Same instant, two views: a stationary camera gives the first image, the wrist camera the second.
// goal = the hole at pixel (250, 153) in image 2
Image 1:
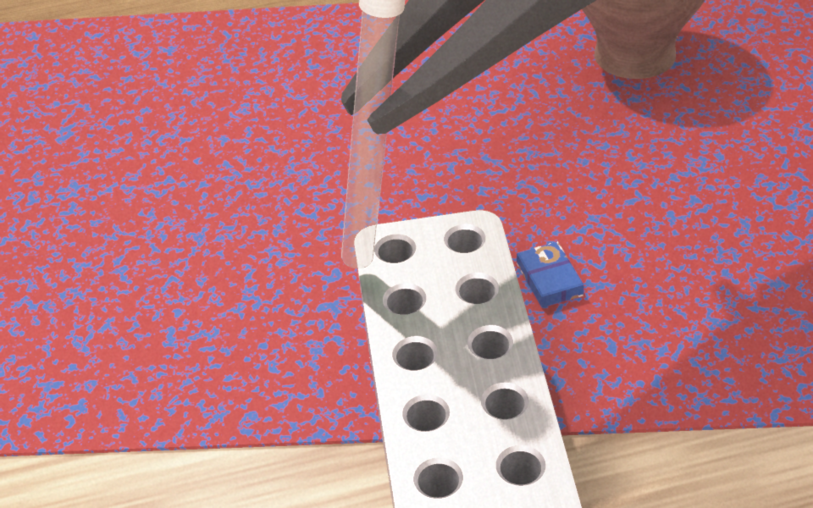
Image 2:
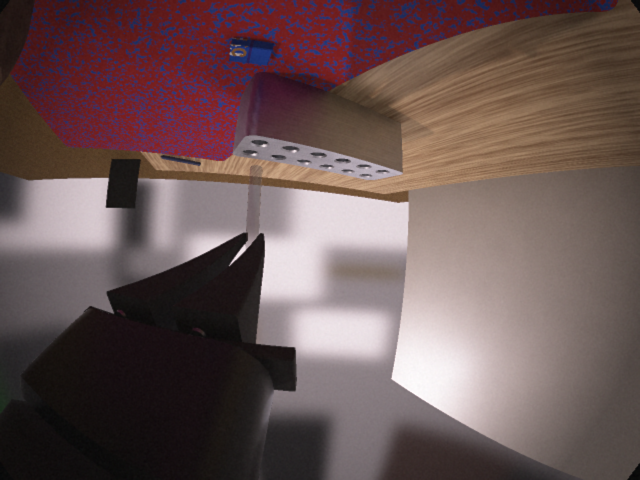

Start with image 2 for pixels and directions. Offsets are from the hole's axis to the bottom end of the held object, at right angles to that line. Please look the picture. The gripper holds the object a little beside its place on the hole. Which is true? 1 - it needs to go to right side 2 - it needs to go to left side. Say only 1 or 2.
2
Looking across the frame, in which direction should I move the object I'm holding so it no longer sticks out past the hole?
To the left.
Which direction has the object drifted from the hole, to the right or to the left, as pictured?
It has drifted to the right.
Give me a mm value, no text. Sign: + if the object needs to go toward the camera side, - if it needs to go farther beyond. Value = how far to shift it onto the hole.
15
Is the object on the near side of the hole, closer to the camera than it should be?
No
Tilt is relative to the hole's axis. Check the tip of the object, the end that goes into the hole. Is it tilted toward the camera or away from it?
Away from it
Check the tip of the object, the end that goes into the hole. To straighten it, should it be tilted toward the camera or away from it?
Toward the camera
